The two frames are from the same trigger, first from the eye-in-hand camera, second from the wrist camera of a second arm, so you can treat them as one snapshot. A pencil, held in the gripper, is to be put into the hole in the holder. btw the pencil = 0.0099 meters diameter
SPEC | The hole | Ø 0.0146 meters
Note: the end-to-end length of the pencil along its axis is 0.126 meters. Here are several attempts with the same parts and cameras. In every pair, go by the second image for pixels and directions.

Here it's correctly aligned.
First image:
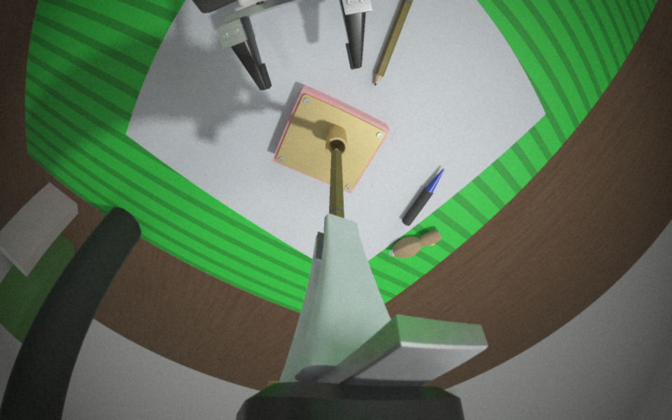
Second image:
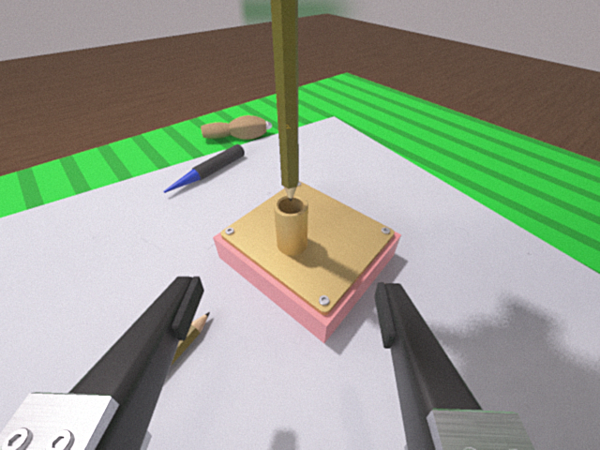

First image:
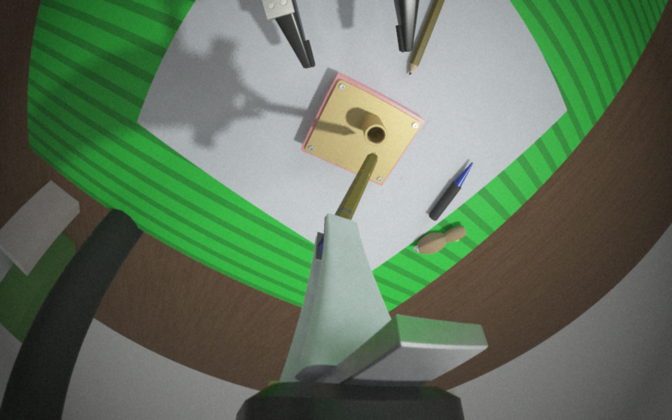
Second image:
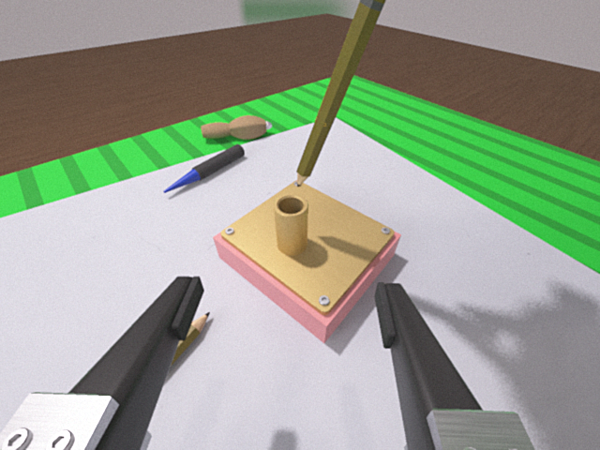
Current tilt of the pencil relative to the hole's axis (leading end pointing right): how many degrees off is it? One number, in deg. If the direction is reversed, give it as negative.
-16.6

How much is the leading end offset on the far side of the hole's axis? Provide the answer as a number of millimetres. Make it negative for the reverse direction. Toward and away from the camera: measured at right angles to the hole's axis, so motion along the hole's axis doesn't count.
15.3

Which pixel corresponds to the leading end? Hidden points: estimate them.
[298, 186]

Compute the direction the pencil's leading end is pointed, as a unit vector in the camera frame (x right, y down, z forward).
[-0.31, 0.62, 0.72]

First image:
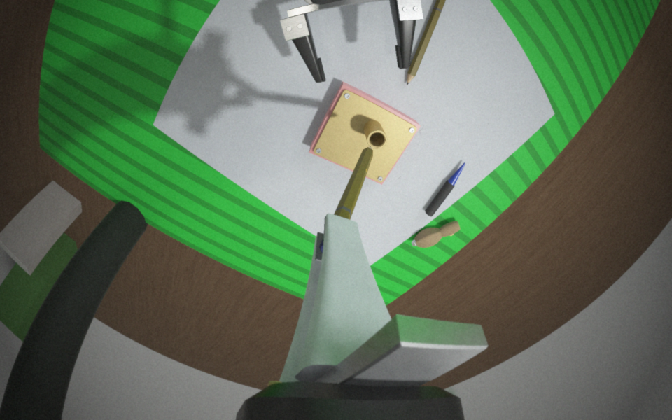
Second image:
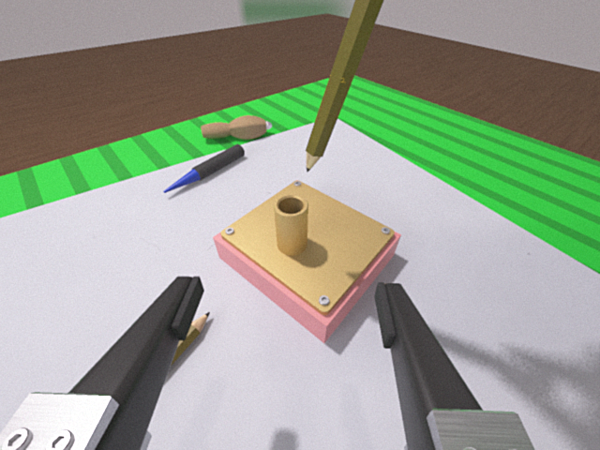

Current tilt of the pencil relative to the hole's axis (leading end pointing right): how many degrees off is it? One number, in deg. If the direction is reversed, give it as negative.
-15.4

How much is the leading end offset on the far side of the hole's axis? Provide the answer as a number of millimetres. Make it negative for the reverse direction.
-6.1

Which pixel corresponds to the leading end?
[307, 171]

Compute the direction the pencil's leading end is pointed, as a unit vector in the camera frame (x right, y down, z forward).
[-0.28, 0.66, 0.69]

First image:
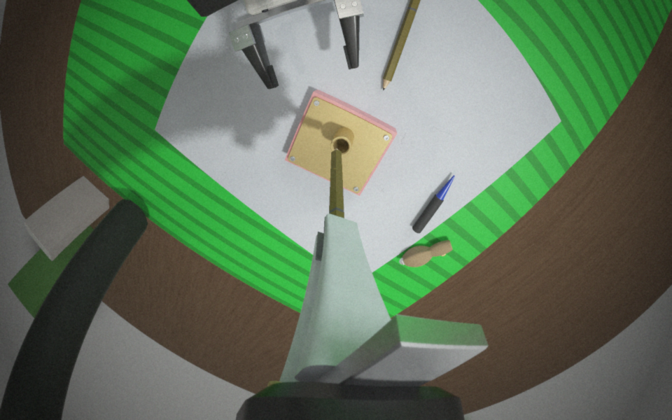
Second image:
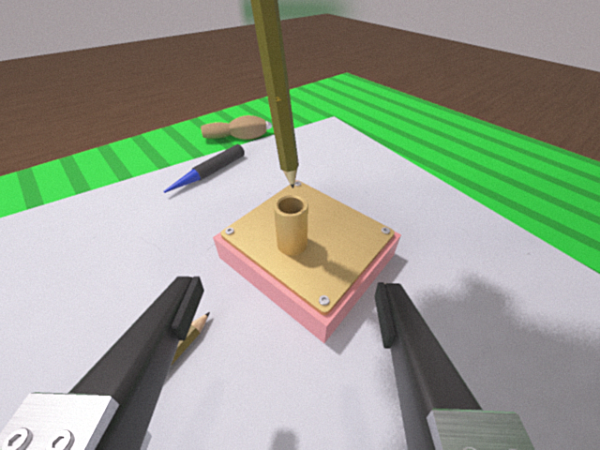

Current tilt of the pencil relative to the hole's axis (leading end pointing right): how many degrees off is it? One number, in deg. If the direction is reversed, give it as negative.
6.2

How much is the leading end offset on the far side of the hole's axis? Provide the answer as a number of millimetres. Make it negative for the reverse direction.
-2.9

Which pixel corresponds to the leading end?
[293, 187]

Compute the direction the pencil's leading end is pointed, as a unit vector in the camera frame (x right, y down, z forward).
[0.10, 0.78, 0.62]

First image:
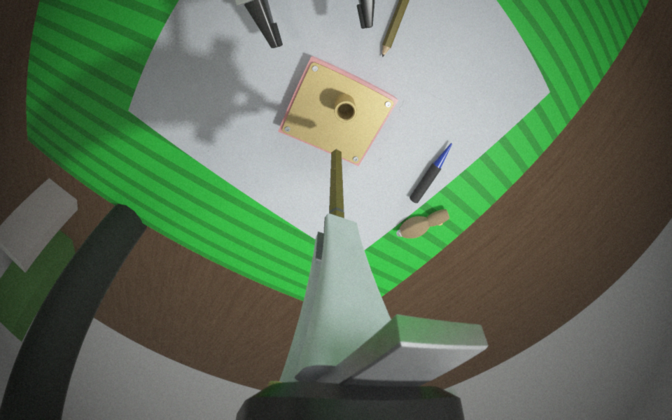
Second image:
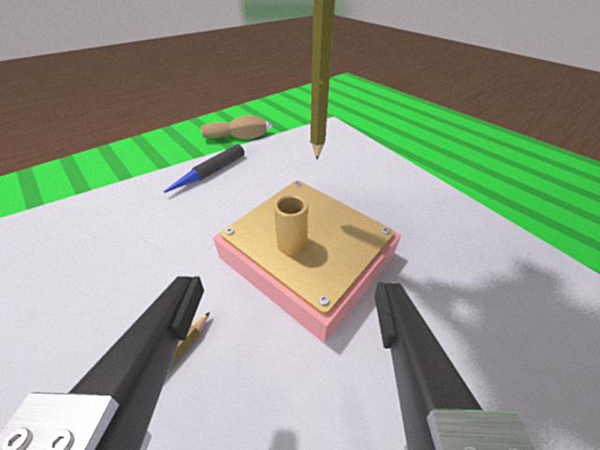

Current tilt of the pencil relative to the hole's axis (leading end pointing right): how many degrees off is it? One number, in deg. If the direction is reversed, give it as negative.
0.0

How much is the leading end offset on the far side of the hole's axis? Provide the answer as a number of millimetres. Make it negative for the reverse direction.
27.9

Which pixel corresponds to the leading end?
[317, 159]

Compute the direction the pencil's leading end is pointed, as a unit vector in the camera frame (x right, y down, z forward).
[-0.02, 0.72, 0.70]
